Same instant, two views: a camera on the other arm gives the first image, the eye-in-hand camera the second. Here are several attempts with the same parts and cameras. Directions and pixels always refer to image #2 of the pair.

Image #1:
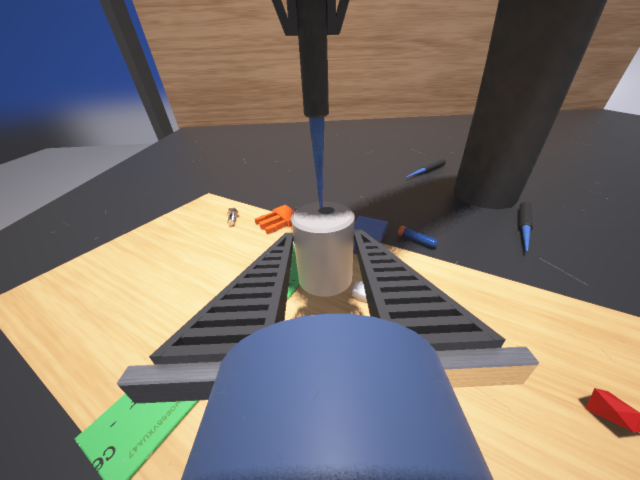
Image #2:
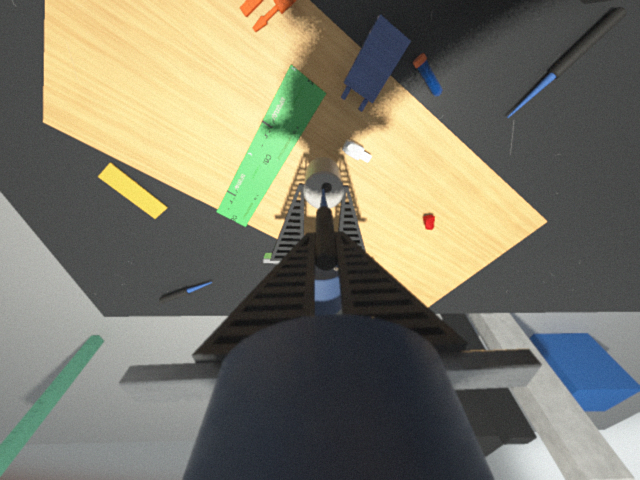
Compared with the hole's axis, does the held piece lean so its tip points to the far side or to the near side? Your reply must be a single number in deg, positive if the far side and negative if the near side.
1

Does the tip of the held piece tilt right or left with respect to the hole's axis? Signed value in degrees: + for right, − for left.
0
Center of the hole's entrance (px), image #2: (326, 187)

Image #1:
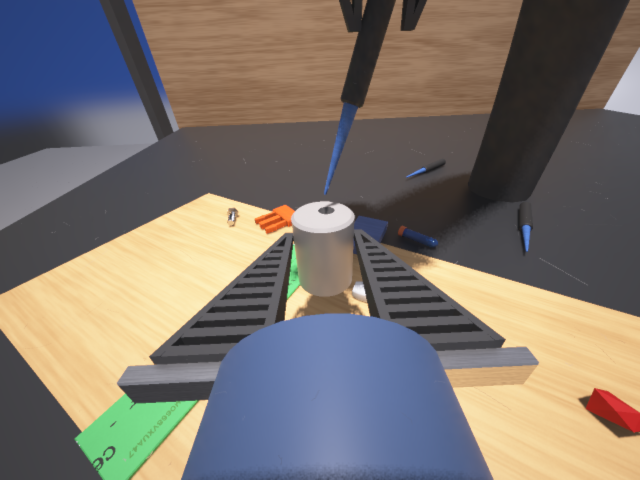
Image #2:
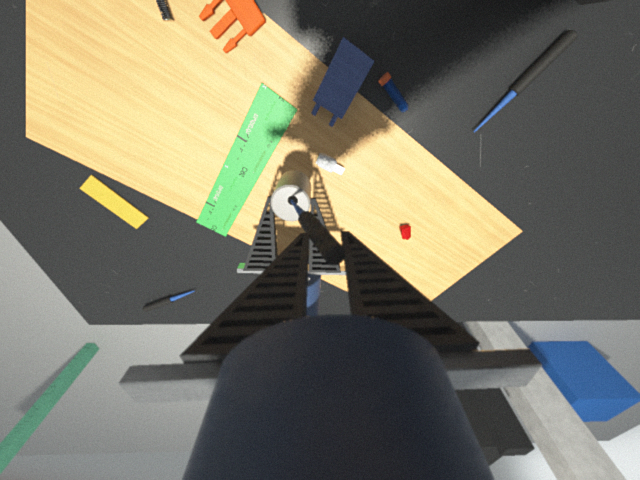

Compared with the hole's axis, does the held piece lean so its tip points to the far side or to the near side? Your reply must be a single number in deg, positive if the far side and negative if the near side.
11

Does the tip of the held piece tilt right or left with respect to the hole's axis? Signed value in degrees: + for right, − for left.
-16
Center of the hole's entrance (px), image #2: (292, 200)

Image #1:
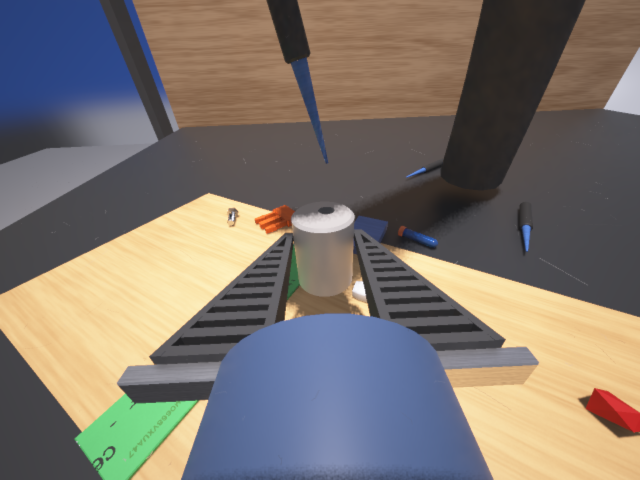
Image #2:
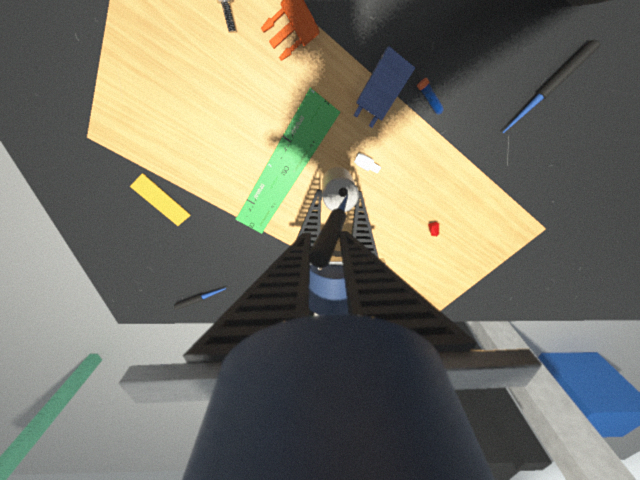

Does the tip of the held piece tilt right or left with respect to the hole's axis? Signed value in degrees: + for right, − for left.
13
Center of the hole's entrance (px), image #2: (343, 192)
